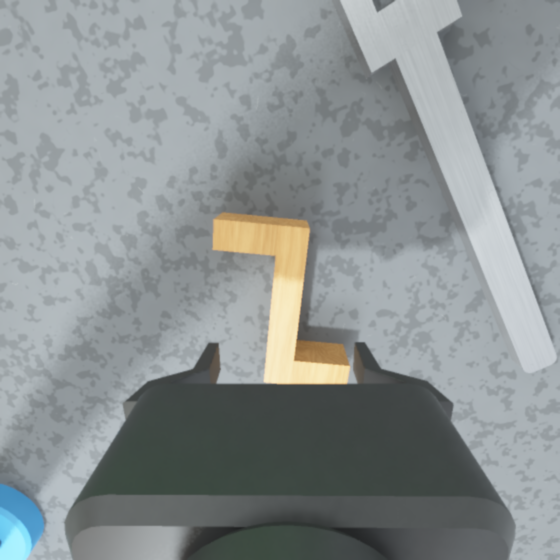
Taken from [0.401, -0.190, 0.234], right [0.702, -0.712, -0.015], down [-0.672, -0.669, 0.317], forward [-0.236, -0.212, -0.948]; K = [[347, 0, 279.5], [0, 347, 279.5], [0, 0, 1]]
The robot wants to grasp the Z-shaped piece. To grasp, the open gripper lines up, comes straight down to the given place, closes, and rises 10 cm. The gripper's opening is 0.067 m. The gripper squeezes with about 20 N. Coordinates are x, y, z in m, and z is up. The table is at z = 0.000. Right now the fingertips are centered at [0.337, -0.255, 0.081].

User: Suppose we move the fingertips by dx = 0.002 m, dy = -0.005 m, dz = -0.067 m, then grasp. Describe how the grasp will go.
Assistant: It's held firmly, and lifts cleanly.

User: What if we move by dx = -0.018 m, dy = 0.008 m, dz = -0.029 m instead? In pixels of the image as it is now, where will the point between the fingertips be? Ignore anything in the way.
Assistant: [254, 341]

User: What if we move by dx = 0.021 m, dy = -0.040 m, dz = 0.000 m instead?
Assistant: [370, 380]

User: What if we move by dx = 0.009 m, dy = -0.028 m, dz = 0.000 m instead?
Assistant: [338, 379]

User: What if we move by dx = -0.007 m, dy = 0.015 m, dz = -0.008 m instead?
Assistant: [256, 337]

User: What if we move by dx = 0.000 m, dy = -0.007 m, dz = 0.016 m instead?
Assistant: [296, 384]

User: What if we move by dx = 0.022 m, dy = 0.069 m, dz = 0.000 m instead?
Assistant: [211, 230]

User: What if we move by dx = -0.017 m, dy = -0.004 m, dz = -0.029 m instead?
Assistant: [271, 353]

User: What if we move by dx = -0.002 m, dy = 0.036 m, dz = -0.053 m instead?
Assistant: [243, 277]
